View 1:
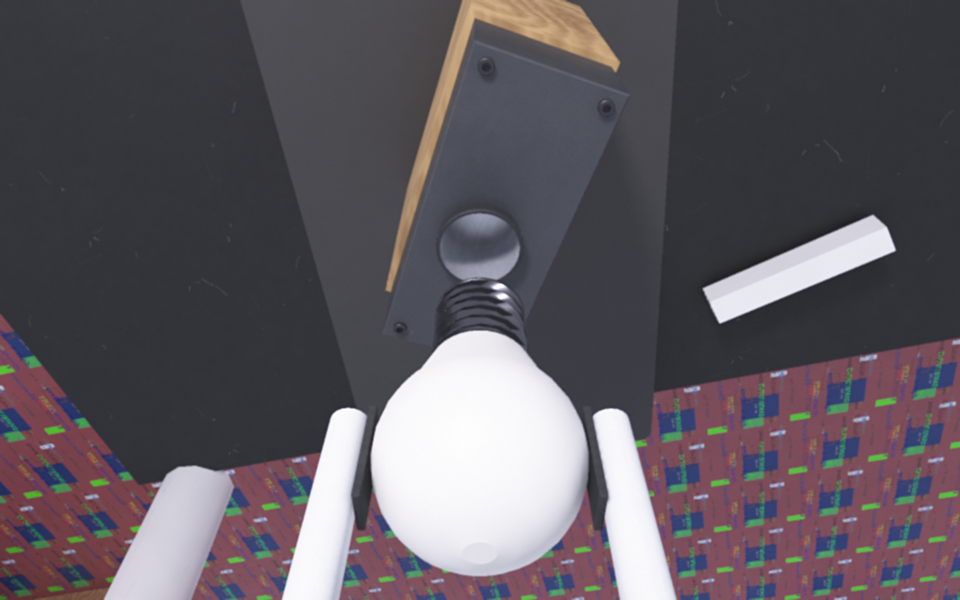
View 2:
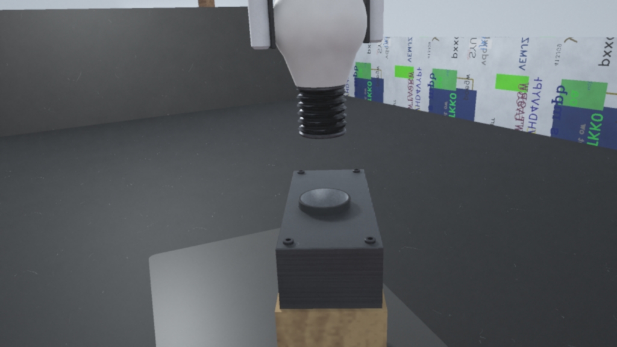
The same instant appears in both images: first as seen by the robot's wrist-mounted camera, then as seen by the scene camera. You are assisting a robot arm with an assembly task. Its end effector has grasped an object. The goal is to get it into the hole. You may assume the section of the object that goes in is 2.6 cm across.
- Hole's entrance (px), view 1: x=479, y=249
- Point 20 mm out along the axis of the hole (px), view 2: x=323, y=163
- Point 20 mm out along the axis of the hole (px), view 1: x=479, y=281
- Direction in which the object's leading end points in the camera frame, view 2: [0.04, 0.94, 0.32]
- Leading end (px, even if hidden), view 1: x=480, y=312
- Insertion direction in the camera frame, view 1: [0.00, -0.56, 0.83]
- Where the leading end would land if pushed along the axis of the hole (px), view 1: x=479, y=249
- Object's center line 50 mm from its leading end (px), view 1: x=479, y=441
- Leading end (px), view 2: x=322, y=133
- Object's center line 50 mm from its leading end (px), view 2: x=319, y=34
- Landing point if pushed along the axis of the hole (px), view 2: x=324, y=197
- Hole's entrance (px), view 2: x=324, y=197
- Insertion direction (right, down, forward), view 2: [0.04, 0.95, 0.32]
